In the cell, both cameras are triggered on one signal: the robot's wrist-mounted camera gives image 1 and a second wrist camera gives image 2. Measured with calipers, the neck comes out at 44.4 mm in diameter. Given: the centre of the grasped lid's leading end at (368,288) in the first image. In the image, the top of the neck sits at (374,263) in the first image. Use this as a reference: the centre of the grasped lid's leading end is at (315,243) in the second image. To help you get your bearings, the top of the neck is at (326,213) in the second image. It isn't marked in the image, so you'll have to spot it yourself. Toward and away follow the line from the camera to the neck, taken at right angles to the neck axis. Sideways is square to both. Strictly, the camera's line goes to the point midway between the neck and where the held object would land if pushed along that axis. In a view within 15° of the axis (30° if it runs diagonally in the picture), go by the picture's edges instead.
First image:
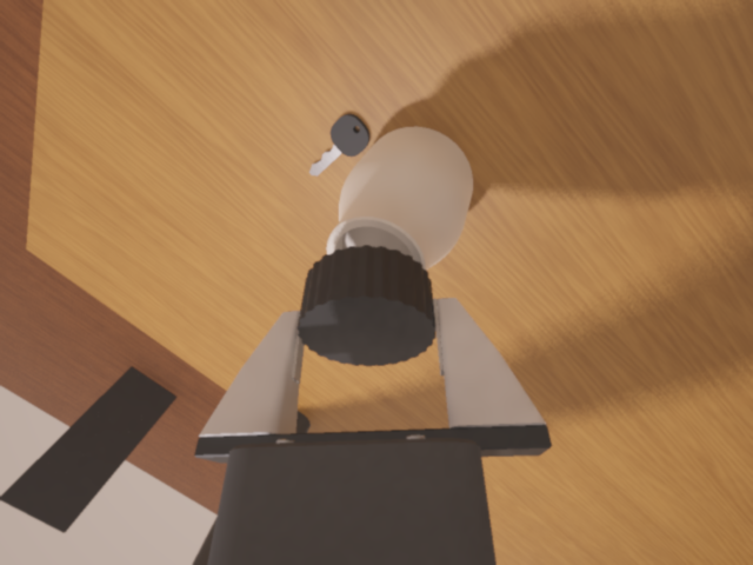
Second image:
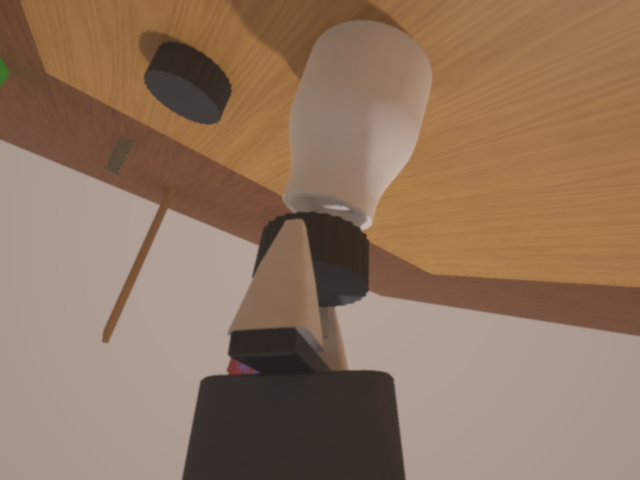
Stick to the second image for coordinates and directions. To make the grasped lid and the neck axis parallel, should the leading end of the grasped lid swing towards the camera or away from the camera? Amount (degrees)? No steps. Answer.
Towards, 18°
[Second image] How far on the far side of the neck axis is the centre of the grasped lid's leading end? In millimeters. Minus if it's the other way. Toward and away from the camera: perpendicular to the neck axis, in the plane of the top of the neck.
-2.8
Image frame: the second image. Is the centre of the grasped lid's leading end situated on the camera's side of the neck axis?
Yes
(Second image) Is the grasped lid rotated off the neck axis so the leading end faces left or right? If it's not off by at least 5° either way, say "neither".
Left
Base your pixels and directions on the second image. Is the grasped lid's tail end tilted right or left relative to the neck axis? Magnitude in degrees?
Right, 9°
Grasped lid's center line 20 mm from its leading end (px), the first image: (366,332)
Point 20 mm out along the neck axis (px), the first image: (358,293)
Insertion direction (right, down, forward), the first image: [0.30, -0.61, 0.73]
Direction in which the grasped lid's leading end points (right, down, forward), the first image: [0.02, -0.79, 0.61]
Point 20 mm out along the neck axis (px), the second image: (313,252)
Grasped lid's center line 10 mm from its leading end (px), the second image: (313,262)
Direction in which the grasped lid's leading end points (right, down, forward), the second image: [0.10, -0.85, 0.52]
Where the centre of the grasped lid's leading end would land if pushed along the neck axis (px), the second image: (325,211)
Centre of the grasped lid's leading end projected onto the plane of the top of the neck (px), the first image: (380,264)
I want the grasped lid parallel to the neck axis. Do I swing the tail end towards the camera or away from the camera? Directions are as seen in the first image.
Towards
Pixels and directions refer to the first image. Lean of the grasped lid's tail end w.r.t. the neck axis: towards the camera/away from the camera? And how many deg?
Away, 6°
